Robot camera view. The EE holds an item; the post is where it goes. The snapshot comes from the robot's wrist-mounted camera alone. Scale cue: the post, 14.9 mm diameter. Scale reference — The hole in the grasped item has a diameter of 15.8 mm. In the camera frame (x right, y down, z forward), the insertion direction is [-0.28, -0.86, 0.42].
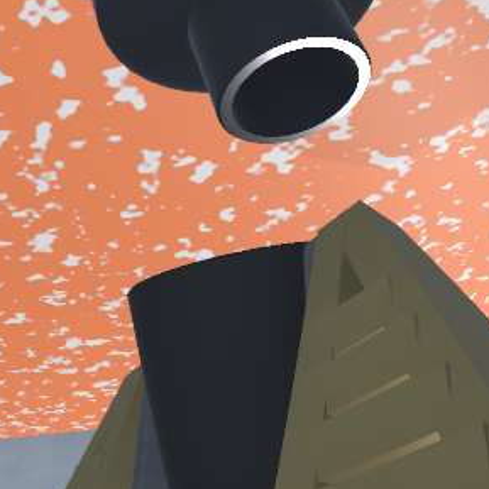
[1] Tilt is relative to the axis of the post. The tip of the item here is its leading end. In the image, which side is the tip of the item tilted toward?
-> Right
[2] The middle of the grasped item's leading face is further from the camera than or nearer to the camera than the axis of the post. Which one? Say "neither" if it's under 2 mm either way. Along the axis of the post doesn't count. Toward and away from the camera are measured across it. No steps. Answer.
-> further
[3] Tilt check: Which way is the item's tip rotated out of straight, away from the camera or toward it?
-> The tip is rotated 14.4° toward the camera.
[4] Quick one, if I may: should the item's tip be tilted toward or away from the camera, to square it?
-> Away
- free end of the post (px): x=296, y=94
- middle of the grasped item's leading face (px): x=234, y=271
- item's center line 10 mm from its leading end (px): x=257, y=374
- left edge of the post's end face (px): x=219, y=123
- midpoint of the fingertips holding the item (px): x=239, y=314
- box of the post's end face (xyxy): [217, 34, 372, 145]
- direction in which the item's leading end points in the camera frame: [-0.21, -0.96, 0.17]
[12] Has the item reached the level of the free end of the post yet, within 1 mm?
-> no
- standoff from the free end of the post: 10.2 mm
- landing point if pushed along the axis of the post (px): x=206, y=183
